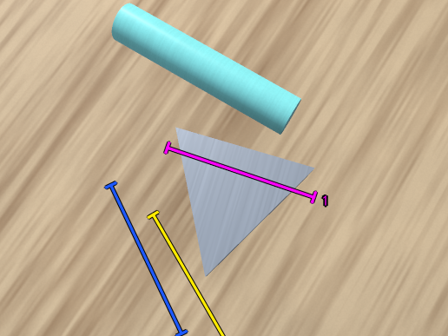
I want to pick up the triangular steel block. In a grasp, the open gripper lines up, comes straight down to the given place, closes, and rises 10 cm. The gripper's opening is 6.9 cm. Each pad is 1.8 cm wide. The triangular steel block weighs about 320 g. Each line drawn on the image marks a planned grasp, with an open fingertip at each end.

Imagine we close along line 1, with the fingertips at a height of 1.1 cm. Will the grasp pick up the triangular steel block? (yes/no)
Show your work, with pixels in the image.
Open fingertips: [167, 147] and [313, 197]
Way in: clear.
The fingers overlap it by 1.4 cm from their tips.
Width at the pads: 5.9 cm
Once gripped, the pads press on it head-on.
Weight: about 320 g
Center of mass: [231, 193], 1.4 cm horizontally from the middle of where it's gripped
The pads can hold that.
Answer: yes
